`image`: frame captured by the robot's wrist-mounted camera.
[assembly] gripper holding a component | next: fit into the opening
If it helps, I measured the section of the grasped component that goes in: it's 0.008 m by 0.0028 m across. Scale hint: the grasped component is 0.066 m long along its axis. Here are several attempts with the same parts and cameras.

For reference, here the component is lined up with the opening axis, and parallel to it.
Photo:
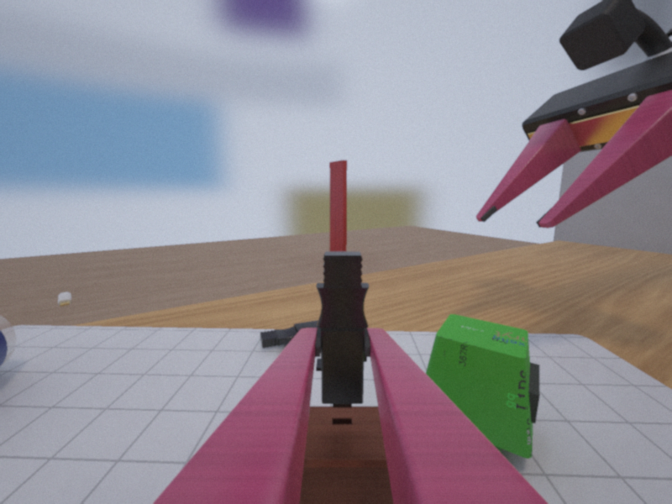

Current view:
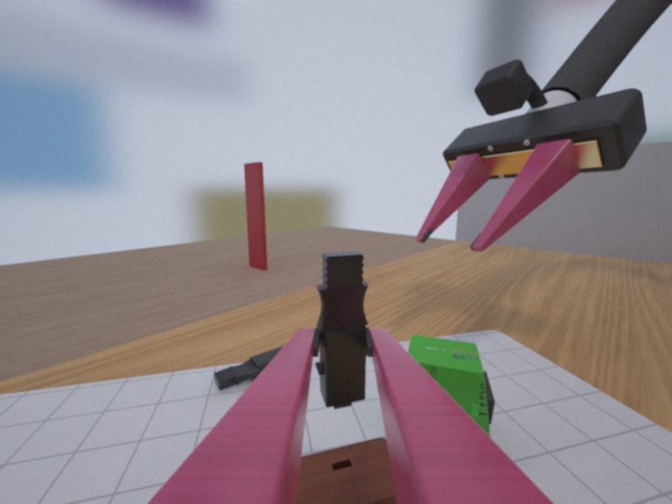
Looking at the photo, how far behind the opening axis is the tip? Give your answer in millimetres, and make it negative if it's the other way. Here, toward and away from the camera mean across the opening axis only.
0.0
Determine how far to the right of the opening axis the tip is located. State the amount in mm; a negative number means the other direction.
0.1

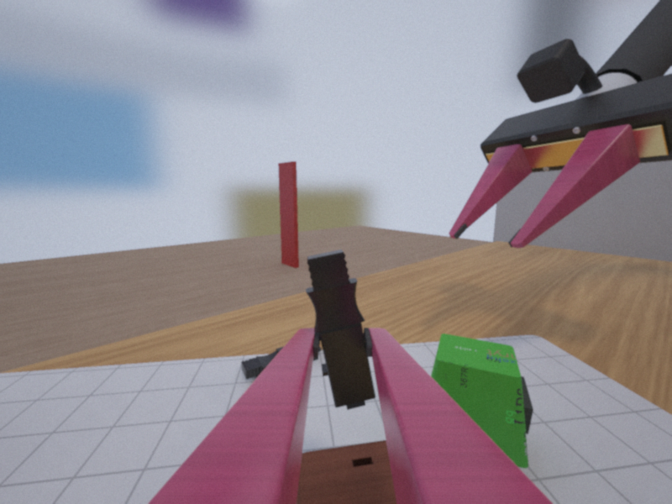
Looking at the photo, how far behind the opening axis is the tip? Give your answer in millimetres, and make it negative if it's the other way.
2.7
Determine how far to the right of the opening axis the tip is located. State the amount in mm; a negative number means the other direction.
-3.2

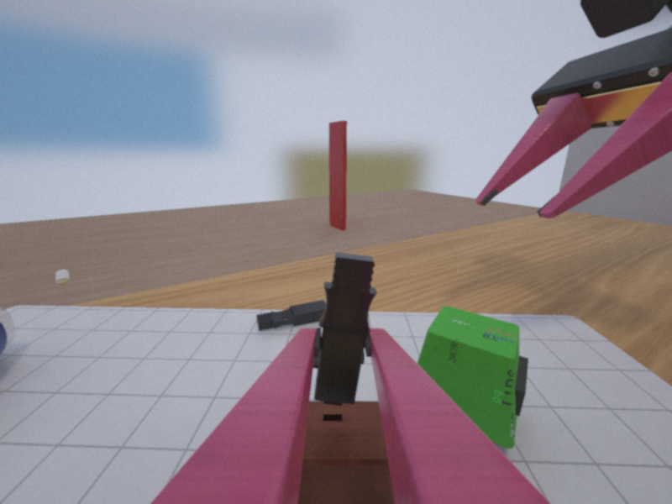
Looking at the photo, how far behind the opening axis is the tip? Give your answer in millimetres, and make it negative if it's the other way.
-1.3
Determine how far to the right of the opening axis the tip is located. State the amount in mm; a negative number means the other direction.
0.0

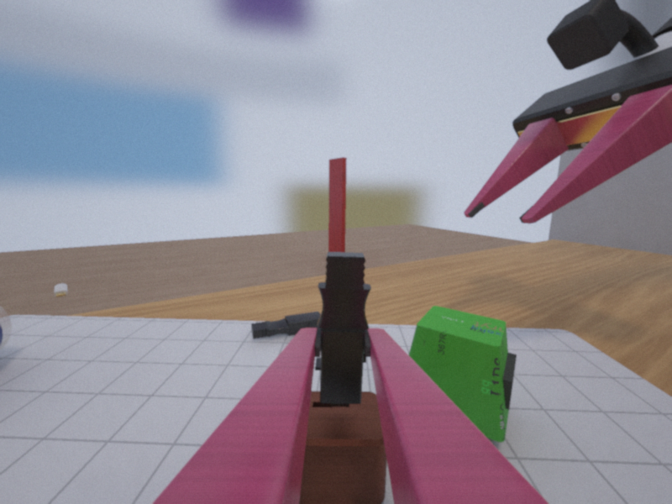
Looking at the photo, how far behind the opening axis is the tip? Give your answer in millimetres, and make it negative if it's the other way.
-5.7
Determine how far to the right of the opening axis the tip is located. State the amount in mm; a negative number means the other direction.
7.6
